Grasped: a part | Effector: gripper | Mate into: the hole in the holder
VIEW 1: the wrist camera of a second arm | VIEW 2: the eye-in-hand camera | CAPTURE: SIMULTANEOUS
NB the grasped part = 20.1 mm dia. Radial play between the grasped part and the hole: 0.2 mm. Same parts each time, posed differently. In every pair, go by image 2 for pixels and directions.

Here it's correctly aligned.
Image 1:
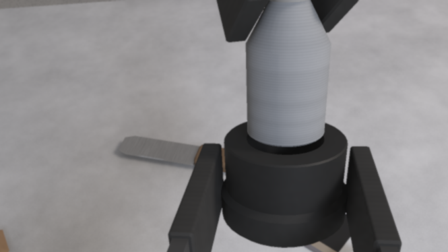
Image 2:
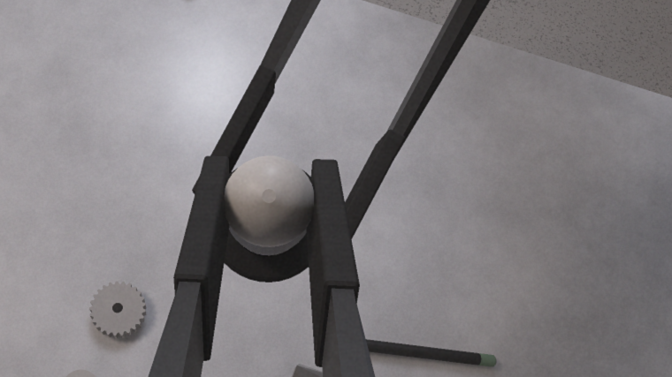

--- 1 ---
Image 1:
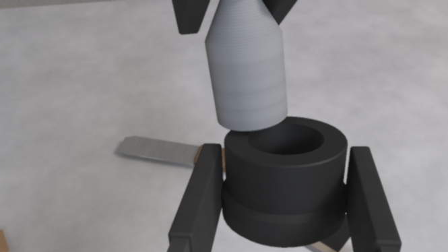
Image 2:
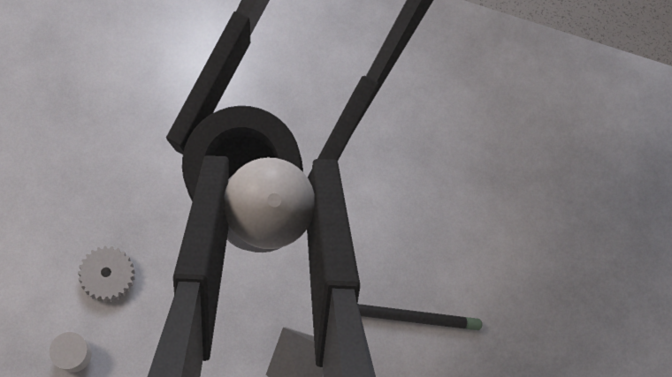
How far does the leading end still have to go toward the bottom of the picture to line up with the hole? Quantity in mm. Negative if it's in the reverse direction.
-13.5
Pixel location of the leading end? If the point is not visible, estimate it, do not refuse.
(253, 213)
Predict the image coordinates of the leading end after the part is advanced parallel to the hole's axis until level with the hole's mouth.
(253, 214)

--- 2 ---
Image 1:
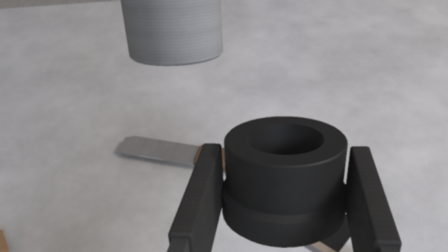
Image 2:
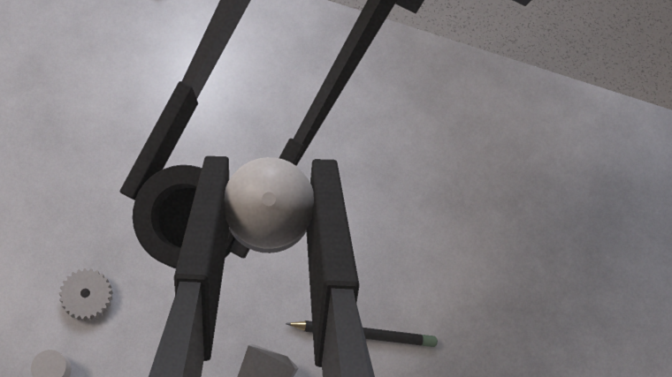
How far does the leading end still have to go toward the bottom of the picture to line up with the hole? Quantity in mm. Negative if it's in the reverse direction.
-1.3
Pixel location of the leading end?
(268, 215)
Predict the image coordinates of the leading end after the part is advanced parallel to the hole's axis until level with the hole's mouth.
(268, 219)

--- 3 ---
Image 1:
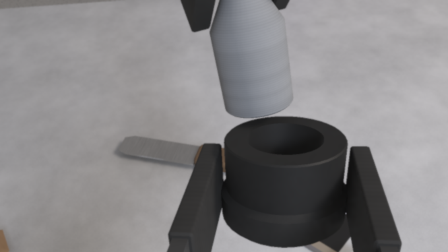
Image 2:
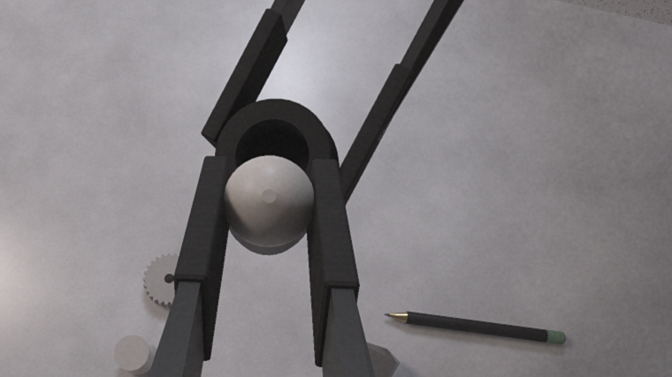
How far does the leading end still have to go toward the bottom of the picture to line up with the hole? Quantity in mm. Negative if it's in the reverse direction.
-17.5
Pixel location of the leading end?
(268, 217)
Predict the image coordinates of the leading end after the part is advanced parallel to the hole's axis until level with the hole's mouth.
(270, 219)

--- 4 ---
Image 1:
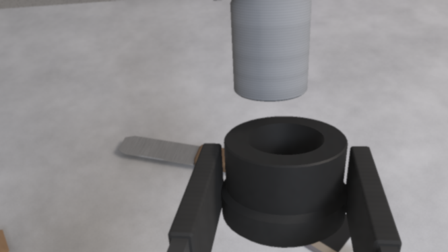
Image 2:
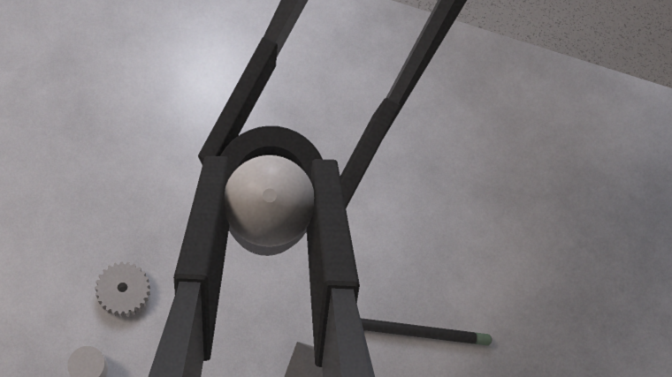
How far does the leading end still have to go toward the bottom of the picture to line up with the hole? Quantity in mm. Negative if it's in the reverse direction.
-11.3
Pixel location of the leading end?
(266, 218)
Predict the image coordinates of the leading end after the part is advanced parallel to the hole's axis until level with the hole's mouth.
(266, 221)
